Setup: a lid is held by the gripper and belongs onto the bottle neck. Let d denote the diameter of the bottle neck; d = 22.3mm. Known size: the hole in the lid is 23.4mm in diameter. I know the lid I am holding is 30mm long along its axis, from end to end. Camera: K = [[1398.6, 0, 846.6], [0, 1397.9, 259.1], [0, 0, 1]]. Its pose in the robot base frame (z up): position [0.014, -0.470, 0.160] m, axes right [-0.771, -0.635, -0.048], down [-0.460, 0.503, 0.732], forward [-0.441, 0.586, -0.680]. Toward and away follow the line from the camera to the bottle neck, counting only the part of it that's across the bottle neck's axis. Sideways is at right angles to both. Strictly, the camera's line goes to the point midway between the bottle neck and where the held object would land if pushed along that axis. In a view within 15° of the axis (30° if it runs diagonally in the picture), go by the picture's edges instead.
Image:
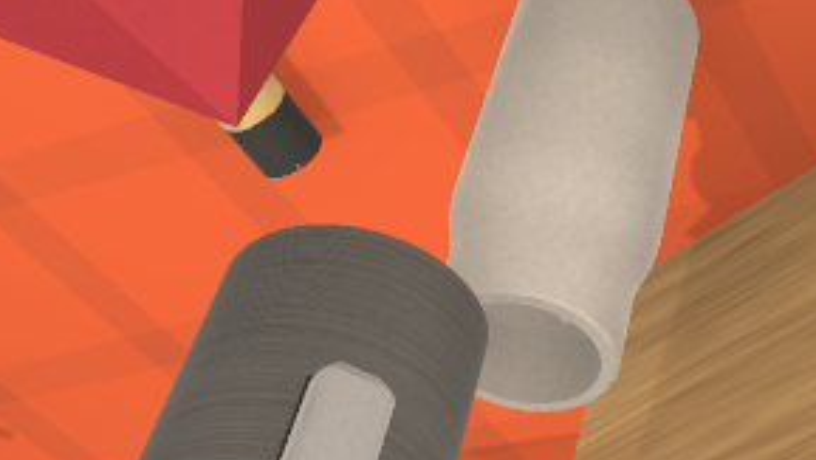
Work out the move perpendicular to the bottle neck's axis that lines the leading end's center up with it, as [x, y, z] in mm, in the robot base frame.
[-19.0, 0.8, 0.0]
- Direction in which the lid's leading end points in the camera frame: [0.01, -0.70, 0.72]
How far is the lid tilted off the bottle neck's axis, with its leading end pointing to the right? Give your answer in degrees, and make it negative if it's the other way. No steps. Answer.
-1
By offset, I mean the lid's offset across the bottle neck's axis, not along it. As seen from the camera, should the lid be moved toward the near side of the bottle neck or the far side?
far
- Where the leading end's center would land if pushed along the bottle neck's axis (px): x=373, y=277
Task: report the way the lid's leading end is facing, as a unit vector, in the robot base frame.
[0.00, 0.07, -1.00]
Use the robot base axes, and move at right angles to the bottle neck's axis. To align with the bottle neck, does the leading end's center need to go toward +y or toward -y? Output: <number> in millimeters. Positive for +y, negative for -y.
1
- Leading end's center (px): x=358, y=317
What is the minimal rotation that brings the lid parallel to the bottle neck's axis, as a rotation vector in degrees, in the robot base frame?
[-4, 0, 0]
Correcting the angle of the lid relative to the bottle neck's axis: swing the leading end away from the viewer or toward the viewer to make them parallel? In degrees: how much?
Toward, 4°
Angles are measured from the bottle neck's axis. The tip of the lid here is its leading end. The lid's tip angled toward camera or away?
away
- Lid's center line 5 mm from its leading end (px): x=345, y=352
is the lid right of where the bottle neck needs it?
no
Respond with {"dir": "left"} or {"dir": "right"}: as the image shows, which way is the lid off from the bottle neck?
{"dir": "left"}
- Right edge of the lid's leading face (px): x=486, y=351
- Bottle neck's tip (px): x=522, y=355
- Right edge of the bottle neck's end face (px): x=611, y=380
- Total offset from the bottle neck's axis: 19 mm
